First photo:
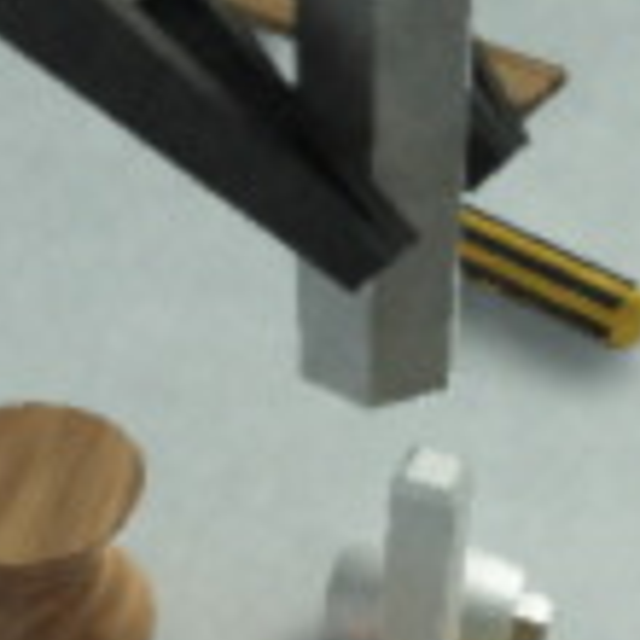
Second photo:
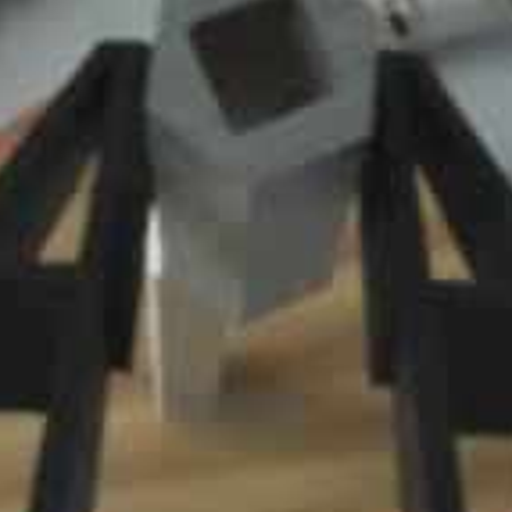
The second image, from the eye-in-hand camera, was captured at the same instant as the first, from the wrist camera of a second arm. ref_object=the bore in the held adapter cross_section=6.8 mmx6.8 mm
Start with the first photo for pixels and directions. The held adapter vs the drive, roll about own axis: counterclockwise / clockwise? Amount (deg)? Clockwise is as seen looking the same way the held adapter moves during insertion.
Counterclockwise, 14°
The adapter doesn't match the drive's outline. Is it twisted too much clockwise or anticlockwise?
anticlockwise
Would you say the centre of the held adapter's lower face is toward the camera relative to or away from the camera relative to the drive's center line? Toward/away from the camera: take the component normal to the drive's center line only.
Toward
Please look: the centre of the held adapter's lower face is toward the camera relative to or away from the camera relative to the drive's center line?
Toward
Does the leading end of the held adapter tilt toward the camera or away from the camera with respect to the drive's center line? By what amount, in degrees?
Toward, 1°
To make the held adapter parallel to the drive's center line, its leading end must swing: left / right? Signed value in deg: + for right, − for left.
-1
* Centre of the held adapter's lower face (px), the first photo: (378, 360)
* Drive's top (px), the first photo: (433, 468)
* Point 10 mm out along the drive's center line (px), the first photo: (440, 380)
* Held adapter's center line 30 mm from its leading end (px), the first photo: (386, 21)
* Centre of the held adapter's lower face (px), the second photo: (249, 227)
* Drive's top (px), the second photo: (187, 230)
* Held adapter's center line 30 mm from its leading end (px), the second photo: (261, 90)
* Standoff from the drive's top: 13.7 mm
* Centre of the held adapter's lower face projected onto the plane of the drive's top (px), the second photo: (243, 277)
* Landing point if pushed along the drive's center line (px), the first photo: (372, 483)
